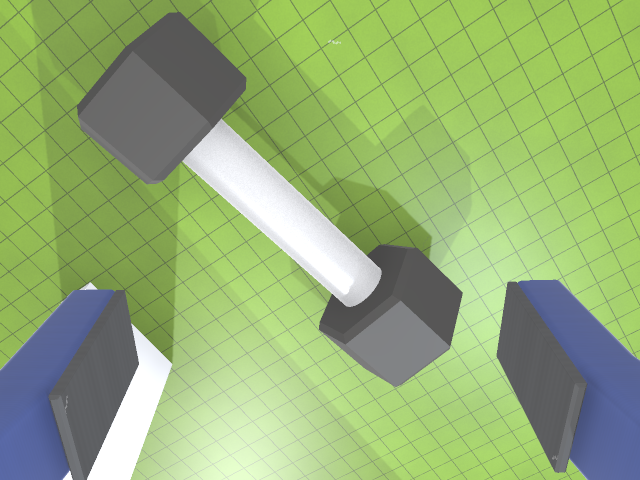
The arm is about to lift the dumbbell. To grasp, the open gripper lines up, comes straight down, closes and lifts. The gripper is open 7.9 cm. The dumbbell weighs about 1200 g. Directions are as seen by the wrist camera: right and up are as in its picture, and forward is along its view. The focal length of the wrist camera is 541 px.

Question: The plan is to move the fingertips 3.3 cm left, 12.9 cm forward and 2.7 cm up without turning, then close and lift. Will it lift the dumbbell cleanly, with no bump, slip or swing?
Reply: No.
